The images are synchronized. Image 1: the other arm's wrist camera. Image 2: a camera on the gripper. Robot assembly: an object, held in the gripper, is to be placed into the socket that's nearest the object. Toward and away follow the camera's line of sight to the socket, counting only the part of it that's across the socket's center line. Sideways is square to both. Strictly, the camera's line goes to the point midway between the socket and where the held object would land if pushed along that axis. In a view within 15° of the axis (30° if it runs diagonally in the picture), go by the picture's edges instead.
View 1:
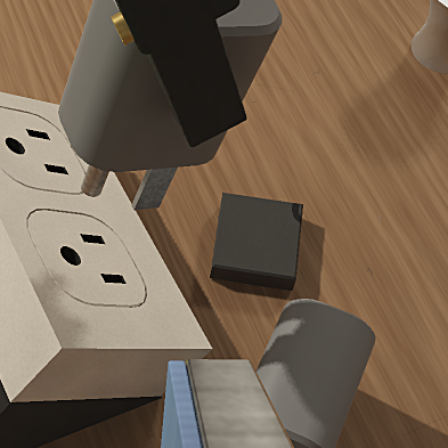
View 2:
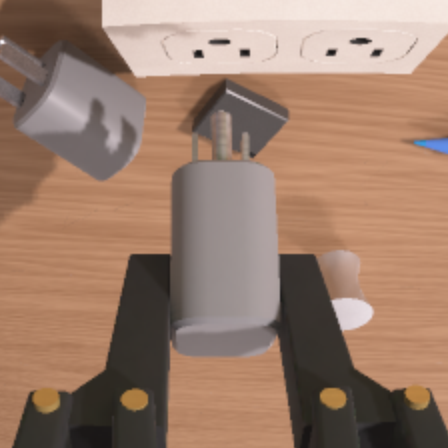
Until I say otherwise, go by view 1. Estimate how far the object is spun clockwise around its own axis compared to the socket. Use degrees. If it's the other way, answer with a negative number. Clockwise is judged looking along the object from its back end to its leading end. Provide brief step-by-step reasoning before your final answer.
Across its leading end, its midline runs from (81, 191) to (146, 185)
Matched to the socket, that would run from (82, 193) to (145, 183)
So it's rolled about 5° clockwise
So: 5
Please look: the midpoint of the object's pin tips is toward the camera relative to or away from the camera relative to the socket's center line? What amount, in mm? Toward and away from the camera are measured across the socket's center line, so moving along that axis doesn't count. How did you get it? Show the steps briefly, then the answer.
View 1: leading end at (114, 188), socket at (88, 257)
View 2: leading end at (220, 128), socket at (220, 48)
Let g be the gap along the axis, d the offset away from view 1's camera, and s the offset to the right in view 1
s ≈ -6.1 mm
In view 1 it looks 15.4 mm out along the axis: 0.85 g + 0.53 d + 0.01 s = 15.4
In view 2 it looks -0.5 mm across the axis (right is positive): 0.62 d - 0.78 s = -0.5
Solving: g = 23.5 mm, d = -8.5 mm
So: Toward, 8.5 mm
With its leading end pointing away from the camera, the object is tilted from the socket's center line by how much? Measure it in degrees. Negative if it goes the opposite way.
17
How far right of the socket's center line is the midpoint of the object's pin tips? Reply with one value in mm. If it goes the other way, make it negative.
-6.1
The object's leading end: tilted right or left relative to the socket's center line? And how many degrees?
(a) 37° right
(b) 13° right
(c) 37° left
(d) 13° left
b
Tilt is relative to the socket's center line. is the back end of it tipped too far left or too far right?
left
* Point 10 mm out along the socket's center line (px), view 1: (111, 231)
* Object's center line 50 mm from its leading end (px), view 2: (223, 325)
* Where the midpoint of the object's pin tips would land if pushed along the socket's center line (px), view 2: (218, 36)
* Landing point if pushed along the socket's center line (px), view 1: (56, 254)
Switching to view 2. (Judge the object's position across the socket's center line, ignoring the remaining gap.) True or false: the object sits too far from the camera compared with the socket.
False
